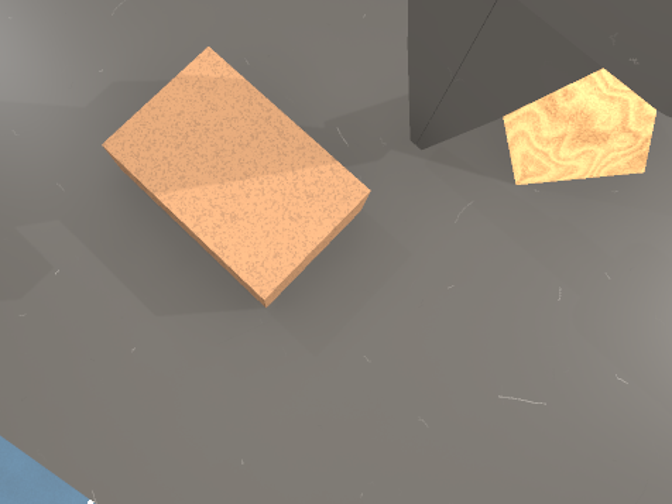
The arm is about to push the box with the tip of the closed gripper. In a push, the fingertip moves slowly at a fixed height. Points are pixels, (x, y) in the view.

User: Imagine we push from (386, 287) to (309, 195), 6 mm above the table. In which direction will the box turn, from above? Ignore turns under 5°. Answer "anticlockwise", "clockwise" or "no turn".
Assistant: anticlockwise
